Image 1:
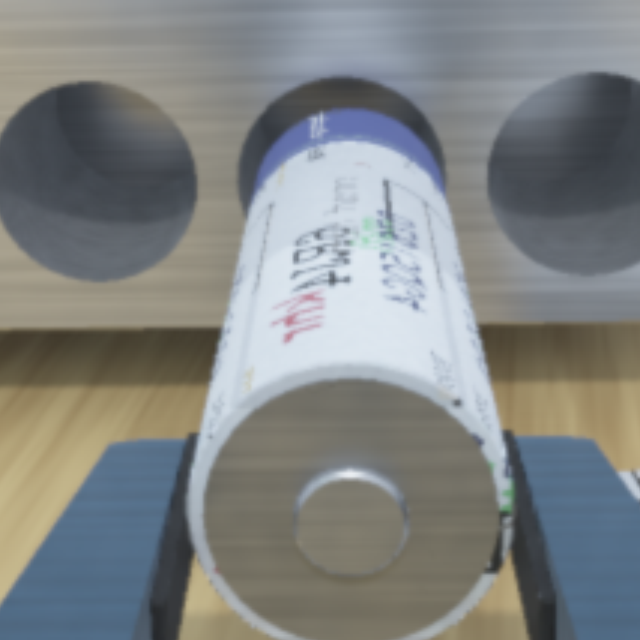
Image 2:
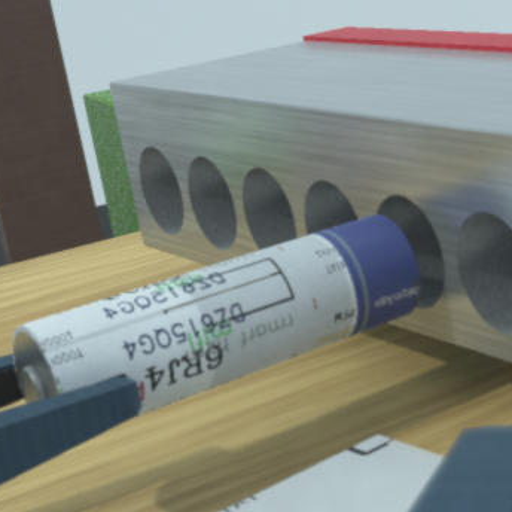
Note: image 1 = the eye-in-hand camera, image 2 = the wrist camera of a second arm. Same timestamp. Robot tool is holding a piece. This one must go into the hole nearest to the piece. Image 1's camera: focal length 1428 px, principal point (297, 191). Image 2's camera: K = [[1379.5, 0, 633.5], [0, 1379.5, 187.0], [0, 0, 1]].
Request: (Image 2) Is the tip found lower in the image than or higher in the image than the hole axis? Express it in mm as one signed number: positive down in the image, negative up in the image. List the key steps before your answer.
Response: Tip at (390, 264), hole at (408, 252)
Gap along the axis ≈ 5.2 mm
Pushed straight in, it lands at (411, 257)
Its miss has a component of 5.8 px down in the image
Scale that way ≈ 4.98 px/mm
Offset = 5.8 / 4.98 = 1.2 mm
Answer: 1.2
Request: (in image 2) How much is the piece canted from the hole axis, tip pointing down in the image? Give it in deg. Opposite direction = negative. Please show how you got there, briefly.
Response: Tip at (390, 264)
50 mm back along its center line: (151, 347)
If it were straight, that would be at (152, 348)
The difference has a component of 1.2 px up in the image
At about 5.71 px/mm, that's 1.2 / 5.71 = 0.2 mm
Its rear end leans asin(0.2 / 50) = 0° that way
Answer: 0
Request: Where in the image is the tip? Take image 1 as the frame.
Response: (348, 201)
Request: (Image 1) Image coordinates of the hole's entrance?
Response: (341, 179)
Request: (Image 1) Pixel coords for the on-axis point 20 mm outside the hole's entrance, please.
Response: (341, 234)
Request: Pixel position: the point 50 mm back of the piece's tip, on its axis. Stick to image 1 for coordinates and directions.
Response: (349, 386)
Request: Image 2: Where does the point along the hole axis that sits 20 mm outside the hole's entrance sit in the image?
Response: (322, 282)
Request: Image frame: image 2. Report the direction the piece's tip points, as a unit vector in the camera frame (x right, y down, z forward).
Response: [0.72, -0.25, 0.65]
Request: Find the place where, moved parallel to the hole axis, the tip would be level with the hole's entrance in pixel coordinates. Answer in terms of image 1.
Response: (348, 188)
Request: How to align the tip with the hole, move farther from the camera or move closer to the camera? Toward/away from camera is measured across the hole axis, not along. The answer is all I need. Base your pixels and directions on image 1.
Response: Closer
